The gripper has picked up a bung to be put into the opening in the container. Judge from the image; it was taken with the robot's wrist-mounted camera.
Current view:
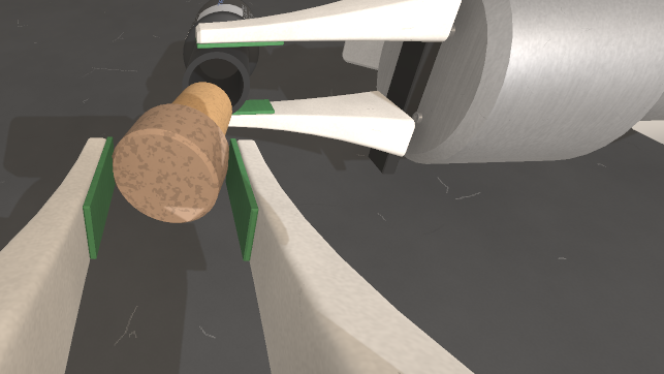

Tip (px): (204, 109)
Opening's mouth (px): (215, 86)
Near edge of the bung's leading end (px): (208, 82)
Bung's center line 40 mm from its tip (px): (166, 173)
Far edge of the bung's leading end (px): (201, 133)
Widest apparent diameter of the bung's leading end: 55 px
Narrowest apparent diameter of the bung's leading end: 50 px
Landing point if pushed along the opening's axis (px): (209, 83)
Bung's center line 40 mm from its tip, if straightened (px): (193, 168)
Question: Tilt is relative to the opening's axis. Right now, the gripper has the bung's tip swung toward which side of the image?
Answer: Right
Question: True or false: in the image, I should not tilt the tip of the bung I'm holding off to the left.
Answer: False
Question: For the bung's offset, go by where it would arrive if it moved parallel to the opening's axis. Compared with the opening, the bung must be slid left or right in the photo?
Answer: Right
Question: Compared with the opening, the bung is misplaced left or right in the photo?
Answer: Left
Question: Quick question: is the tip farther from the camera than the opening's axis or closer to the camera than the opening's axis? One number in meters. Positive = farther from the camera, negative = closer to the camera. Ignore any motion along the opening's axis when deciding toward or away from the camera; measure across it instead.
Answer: -0.001
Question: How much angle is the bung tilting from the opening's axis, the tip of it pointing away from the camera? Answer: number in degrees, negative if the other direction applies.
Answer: -5
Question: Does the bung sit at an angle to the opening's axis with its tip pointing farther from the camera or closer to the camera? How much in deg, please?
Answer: Closer, 5 deg
